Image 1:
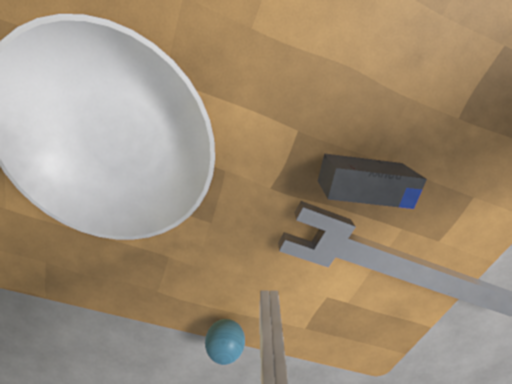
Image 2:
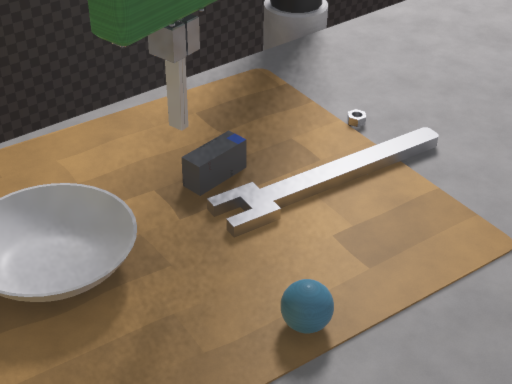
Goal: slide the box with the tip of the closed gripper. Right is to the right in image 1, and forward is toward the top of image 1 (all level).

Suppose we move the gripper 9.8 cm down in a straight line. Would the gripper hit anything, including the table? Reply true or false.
false
